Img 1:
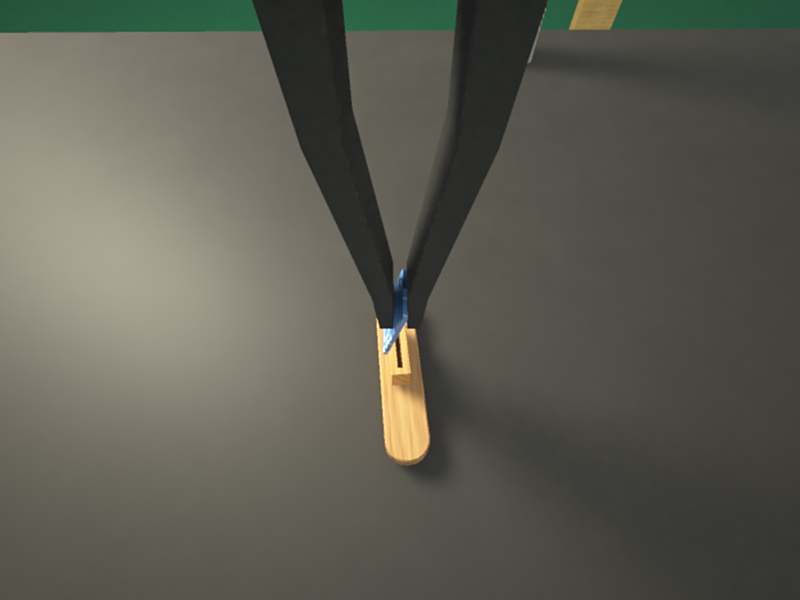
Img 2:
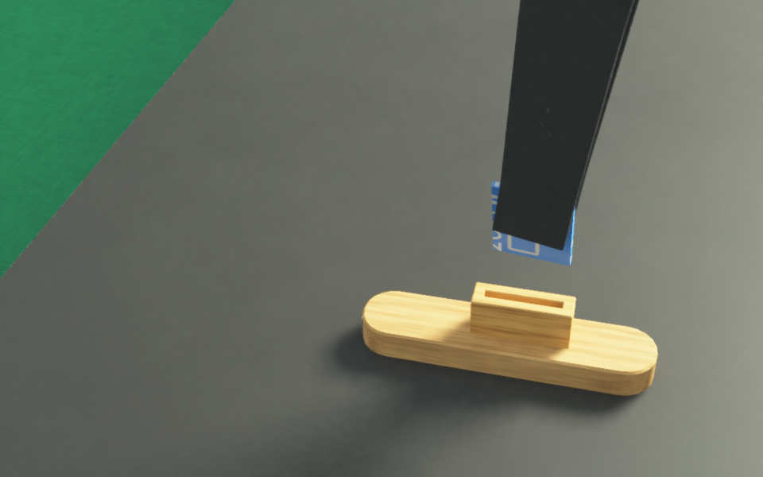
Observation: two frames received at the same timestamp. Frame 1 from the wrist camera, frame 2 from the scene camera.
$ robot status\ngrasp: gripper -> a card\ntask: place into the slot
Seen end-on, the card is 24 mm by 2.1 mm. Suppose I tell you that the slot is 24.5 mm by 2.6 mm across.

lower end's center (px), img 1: [385, 331]
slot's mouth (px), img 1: [398, 344]
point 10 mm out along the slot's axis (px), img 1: [398, 335]
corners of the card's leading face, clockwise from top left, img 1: [384, 309], [388, 309], [387, 354], [382, 354]
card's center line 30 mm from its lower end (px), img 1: [403, 295]
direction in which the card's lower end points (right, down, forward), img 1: [-0.27, 0.54, 0.79]
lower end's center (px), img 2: [532, 255]
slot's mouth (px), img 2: [523, 298]
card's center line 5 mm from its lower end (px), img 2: [532, 245]
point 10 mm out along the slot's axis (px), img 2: [525, 275]
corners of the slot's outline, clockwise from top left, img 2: [485, 290], [563, 302], [562, 307], [483, 295]
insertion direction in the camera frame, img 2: [0.03, 0.77, 0.64]
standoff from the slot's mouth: 1.32 cm
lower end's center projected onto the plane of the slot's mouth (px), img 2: [529, 286]
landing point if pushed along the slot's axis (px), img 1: [386, 343]
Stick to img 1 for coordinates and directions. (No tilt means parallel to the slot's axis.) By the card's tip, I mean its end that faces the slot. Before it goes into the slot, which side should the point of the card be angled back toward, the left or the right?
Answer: It should be angled back toward the right.
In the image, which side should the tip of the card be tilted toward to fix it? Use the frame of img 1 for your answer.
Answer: Right
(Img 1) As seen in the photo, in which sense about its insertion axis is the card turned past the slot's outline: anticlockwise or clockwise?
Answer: clockwise
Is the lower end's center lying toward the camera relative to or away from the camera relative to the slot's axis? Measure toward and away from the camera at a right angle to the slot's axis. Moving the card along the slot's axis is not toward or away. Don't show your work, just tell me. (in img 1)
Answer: away
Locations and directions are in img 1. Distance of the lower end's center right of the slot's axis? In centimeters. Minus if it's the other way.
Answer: -0.60
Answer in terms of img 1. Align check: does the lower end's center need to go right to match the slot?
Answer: yes
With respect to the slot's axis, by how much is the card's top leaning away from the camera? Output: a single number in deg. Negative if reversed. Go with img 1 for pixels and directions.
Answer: 1
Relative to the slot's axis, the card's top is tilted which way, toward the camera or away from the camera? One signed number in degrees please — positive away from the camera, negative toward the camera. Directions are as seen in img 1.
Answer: 1
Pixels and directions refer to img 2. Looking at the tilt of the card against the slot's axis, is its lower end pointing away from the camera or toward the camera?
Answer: away
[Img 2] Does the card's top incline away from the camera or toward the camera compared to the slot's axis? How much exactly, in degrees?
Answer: toward, 15°
